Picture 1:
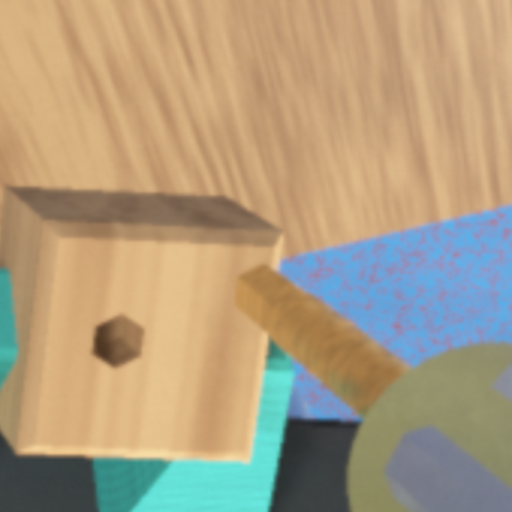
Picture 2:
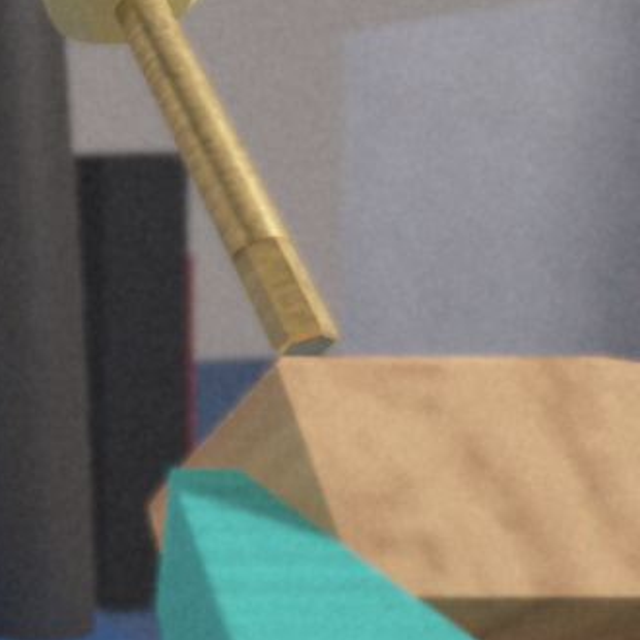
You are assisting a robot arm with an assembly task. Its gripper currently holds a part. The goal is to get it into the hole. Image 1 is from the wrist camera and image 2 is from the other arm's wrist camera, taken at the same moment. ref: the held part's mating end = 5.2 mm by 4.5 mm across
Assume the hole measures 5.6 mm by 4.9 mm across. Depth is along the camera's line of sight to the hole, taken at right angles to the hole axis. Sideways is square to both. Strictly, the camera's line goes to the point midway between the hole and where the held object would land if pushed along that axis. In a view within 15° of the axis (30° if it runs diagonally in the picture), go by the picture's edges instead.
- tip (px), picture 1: (259, 290)
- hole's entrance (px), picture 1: (118, 341)
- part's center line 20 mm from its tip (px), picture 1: (340, 355)
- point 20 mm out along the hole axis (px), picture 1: (191, 413)
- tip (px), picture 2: (308, 348)
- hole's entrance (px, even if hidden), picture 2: (310, 429)
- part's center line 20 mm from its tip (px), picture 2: (219, 167)
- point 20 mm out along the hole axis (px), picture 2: (228, 209)
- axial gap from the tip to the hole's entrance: 11.8 mm
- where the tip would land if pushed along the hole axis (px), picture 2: (359, 479)
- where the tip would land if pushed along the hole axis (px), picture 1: (211, 255)
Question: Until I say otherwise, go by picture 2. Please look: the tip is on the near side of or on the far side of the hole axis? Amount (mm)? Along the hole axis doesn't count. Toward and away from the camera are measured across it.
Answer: far side, 11.8 mm
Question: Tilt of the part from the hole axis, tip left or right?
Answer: right
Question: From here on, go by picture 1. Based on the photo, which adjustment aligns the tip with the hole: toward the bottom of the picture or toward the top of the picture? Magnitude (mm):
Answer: down, 8.4 mm
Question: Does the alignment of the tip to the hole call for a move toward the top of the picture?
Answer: no
